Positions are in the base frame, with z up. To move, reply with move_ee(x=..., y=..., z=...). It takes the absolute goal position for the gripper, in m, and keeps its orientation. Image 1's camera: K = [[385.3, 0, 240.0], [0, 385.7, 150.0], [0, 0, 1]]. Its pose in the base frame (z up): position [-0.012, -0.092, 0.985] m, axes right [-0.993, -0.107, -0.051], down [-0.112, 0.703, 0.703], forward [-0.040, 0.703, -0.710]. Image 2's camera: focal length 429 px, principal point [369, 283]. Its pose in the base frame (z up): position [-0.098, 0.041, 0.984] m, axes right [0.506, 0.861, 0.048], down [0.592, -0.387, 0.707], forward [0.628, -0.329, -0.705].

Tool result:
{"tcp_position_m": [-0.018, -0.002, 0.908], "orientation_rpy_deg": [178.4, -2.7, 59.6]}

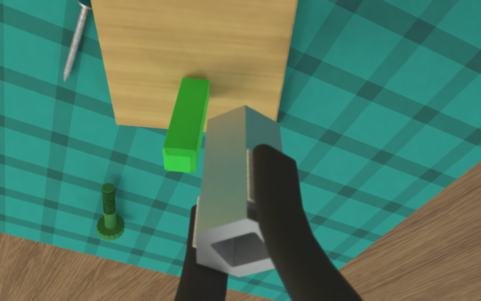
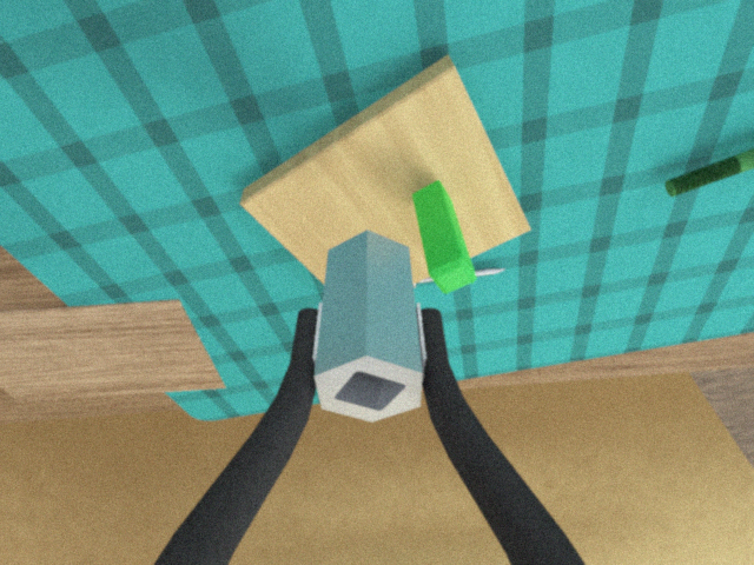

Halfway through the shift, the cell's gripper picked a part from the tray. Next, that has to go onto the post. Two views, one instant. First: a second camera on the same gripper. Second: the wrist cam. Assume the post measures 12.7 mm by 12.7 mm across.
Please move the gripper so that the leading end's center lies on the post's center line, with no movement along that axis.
move_ee(x=0.004, y=0.017, z=0.908)
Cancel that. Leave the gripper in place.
move_ee(x=-0.018, y=-0.002, z=0.908)
